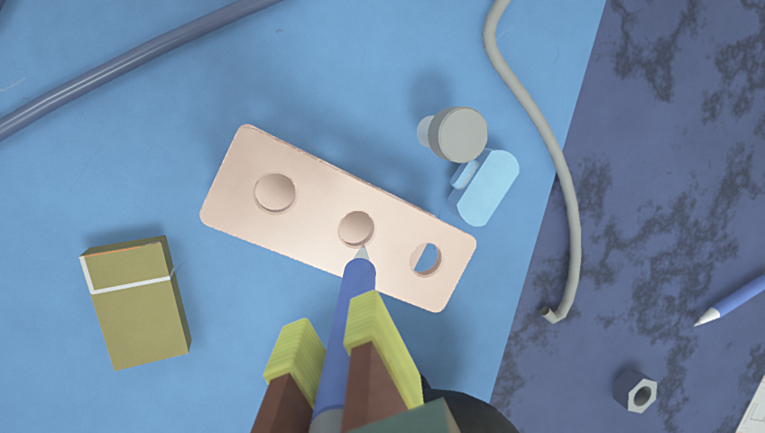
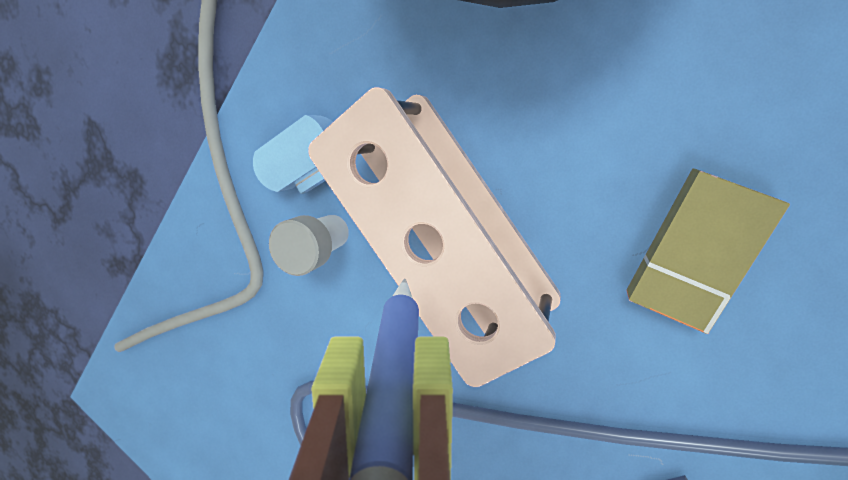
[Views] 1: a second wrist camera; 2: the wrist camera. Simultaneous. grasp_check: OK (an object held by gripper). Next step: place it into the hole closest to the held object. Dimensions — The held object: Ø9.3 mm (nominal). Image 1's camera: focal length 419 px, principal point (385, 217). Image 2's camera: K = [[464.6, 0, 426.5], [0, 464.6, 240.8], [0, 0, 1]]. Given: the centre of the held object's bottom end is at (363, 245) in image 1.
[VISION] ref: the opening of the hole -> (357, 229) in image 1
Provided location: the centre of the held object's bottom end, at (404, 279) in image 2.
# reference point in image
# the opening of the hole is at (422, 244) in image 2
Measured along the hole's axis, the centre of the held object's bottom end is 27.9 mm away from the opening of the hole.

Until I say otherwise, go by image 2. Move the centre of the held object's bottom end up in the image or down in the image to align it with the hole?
up
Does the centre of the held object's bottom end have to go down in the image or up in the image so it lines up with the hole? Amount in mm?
4.1 mm up
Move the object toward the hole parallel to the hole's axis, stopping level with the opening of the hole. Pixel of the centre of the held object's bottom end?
(431, 256)
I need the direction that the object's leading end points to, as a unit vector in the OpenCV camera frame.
[0.00, -0.31, 0.95]
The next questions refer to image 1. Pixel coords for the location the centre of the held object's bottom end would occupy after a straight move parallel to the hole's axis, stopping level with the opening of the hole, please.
(345, 225)
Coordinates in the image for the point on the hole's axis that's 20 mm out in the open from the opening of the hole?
(371, 243)
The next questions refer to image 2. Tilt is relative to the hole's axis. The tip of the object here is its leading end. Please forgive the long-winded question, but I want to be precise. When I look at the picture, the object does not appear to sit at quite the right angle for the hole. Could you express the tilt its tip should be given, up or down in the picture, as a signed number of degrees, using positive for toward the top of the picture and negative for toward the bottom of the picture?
-4°
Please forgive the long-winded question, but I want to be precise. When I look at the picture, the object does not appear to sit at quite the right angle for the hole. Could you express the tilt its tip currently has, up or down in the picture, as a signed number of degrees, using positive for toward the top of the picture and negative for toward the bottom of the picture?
+4°
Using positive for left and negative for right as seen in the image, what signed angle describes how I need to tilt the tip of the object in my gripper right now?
-18°
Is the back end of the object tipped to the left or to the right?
right
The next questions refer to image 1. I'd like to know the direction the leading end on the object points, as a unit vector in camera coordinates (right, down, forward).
[0.00, -0.31, 0.95]
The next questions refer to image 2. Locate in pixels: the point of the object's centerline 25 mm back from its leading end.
(400, 318)
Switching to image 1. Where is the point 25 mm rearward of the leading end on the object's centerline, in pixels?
(359, 279)
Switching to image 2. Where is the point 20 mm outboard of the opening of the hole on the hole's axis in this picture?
(402, 259)
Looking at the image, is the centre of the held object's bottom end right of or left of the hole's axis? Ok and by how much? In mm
3.6 mm right
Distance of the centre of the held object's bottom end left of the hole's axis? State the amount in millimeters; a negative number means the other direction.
-3.6
